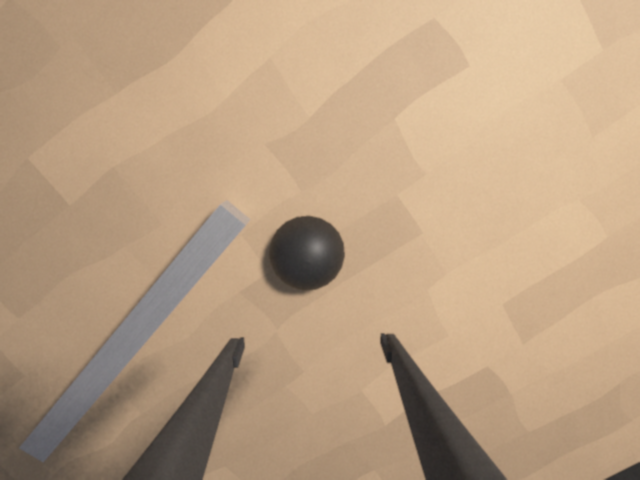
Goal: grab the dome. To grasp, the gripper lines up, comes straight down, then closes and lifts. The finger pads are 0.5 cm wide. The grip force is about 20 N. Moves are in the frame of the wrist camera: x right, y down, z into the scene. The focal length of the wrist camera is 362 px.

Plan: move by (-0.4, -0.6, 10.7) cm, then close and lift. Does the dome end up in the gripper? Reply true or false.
false
